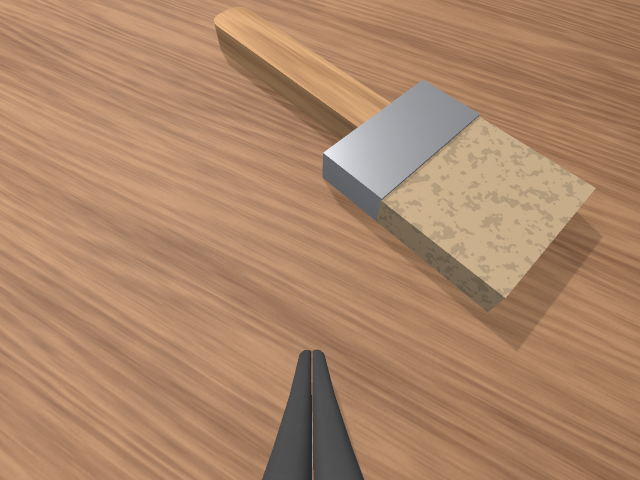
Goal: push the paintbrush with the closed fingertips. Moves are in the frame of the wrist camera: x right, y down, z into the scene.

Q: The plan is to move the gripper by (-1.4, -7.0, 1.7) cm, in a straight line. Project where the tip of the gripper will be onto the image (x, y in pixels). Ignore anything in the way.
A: (269, 113)

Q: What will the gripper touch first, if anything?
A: Nothing
